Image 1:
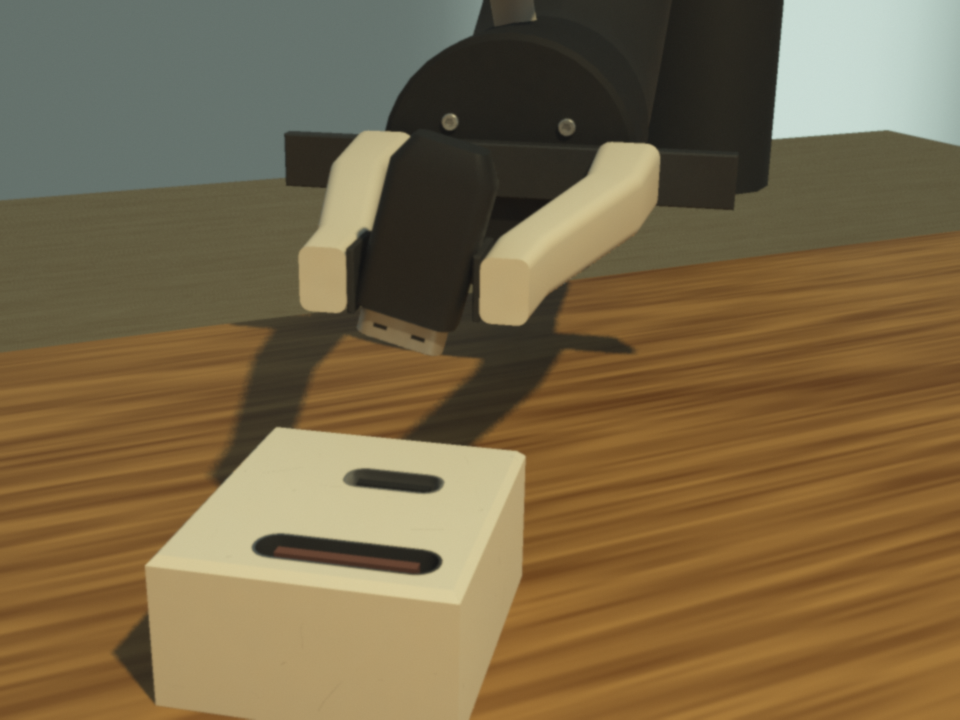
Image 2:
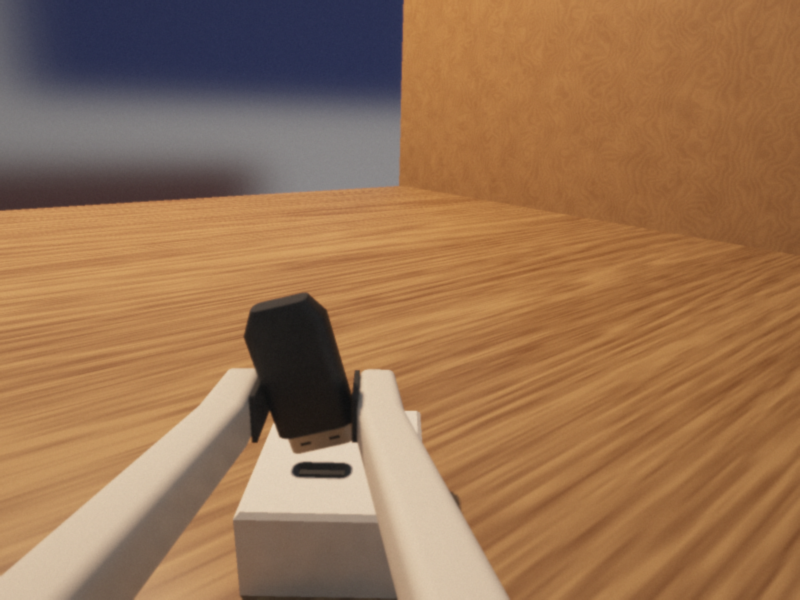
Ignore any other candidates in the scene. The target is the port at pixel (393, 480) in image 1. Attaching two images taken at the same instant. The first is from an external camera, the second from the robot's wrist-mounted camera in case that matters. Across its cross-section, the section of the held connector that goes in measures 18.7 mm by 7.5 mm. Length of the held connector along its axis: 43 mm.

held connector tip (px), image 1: (399, 339)
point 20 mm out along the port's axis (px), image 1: (393, 388)
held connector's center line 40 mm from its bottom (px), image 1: (448, 158)
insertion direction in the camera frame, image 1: [-0.02, 0.94, 0.33]
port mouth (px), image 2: (321, 470)
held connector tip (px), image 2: (324, 441)
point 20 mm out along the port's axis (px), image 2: (320, 417)
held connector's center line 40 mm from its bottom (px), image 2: (282, 313)
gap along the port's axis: 23.4 mm
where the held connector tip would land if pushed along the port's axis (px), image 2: (325, 509)
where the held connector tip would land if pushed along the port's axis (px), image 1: (400, 443)

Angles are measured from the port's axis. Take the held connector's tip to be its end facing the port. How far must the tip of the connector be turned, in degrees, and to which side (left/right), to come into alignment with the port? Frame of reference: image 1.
14 degrees, right

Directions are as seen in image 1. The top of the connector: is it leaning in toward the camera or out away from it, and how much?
In toward the camera, 3 degrees

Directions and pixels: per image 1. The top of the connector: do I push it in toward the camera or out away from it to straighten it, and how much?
Out away from the camera, 3 degrees

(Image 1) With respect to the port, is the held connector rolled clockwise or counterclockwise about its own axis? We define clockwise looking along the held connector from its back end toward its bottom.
counterclockwise

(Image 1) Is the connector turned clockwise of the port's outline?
No.

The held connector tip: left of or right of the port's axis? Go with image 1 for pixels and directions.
right

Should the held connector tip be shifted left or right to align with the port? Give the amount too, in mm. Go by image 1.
left, 1.4 mm

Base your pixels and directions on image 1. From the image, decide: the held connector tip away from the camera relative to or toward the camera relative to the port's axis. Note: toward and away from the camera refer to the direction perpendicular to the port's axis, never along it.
away

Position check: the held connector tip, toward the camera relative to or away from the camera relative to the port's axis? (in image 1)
away

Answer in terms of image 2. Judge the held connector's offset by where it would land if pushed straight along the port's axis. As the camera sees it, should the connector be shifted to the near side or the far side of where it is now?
the far side

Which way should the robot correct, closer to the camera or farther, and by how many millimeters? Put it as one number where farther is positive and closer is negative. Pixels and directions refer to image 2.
+19.2 mm
